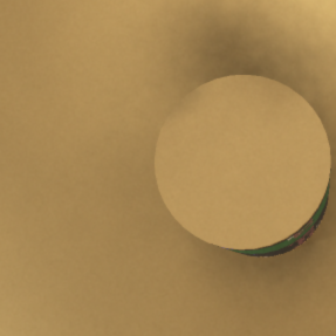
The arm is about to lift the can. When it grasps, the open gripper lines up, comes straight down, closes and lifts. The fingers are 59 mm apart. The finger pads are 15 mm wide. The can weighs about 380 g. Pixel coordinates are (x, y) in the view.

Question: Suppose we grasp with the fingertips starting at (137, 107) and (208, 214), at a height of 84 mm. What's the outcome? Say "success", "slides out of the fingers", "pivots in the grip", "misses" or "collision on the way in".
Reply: collision on the way in
